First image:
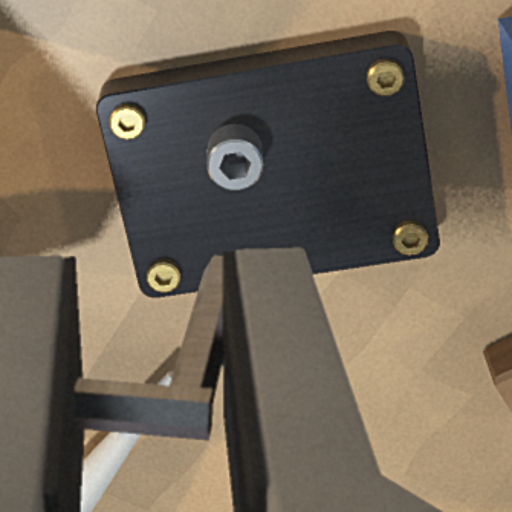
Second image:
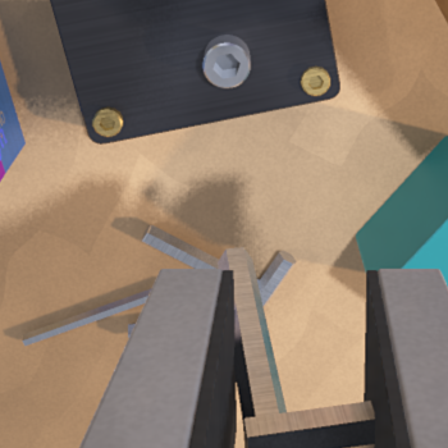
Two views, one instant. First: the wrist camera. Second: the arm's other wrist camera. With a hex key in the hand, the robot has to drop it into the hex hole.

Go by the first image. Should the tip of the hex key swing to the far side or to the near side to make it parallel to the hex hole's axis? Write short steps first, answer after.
Tip at (224, 270)
30 mm back along its center line: (191, 393)
If it were straight, that would be at (223, 414)
The difference has a component of 18.9 px to the near side
At about 7.75 px/mm, that's 18.9 / 7.75 = 2.4 mm
Its rear end leans asin(2.4 / 30) = 5° that way, so its tip points to the far side
Final answer: Near side
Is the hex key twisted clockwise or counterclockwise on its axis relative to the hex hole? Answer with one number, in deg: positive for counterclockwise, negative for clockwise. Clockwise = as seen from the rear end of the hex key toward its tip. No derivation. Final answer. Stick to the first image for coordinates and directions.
-10
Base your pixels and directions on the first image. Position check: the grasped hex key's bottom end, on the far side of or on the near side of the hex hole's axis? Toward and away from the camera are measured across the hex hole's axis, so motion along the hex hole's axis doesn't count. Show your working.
The first image: tip at (224, 270), hex hole at (235, 165)
The second image: tip at (234, 259), hex hole at (226, 66)
Let g be the gap along the axis, d the offset away from the first image's camera, and s the offset to the right in the first image
s ≈ -1.7 mm
In the first image it looks 13.7 mm out along the axis: 0.44 g + 0.9 d + 0.01 s = 13.7
In the second image it looks 28.7 mm out along the axis: 0.3 g - 0.95 d + 0.07 s = 28.7
Solving: g = 56.6 mm, d = -12.4 mm
Final answer: Near side
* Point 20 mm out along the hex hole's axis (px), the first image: (235, 219)
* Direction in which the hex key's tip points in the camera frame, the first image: [0.18, -0.27, 0.95]
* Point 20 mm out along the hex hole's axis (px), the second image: (225, 97)
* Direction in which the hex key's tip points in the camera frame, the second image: [-0.19, -0.35, 0.92]
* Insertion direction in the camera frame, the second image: [-0.07, -0.28, 0.96]
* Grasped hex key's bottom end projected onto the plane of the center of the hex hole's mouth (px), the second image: (235, 120)
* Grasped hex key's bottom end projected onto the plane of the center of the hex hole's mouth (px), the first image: (225, 101)
